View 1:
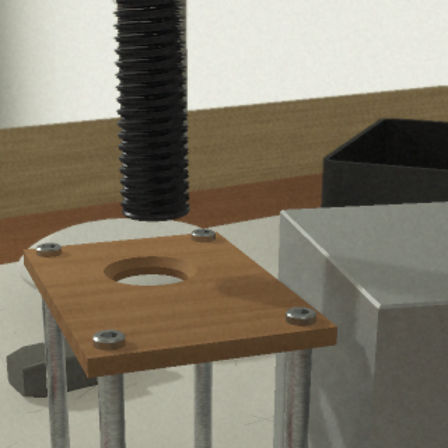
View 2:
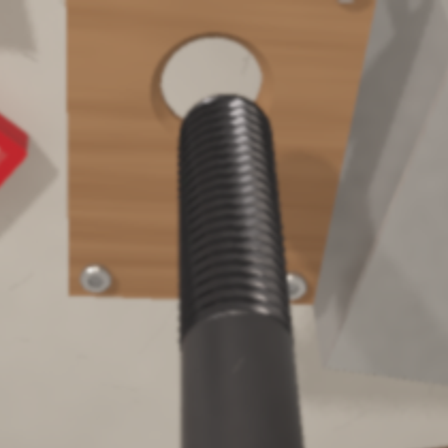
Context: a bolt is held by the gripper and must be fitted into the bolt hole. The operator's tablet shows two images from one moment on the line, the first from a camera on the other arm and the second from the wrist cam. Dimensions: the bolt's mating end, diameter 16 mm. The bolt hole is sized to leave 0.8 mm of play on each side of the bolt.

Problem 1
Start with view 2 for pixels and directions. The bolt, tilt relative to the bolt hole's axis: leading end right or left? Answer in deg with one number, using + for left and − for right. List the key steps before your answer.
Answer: Leading end at [224, 134]
50 mm back along its center line: [236, 337]
If it were straight, that would be at [242, 337]
The difference has a component of 6.4 px left
At about 7.3 px/mm, that's 6.4 / 7.3 = 0.9 mm
Its tail end leans asin(0.9 / 50) = 1° that way, so its leading end points right
Answer: -1

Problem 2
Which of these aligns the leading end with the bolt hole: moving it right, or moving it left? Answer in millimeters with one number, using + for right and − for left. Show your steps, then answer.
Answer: Leading end at [224, 134], bolt hole at [212, 92]
Gap along the axis ≈ 13.4 mm
Pushed straight in, it lands at [221, 91]
Its miss has a component of 9.0 px right
Scale that way ≈ 5.78 px/mm
Offset = 9.0 / 5.78 = 1.6 mm
Answer: -1.6
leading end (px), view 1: [155, 212]
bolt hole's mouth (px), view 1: [150, 270]
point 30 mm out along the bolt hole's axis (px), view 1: [147, 140]
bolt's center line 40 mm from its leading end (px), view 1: [149, 29]
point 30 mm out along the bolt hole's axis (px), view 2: [220, 194]
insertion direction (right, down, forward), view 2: [-0.02, -0.77, 0.64]
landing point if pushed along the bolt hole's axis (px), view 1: [156, 269]
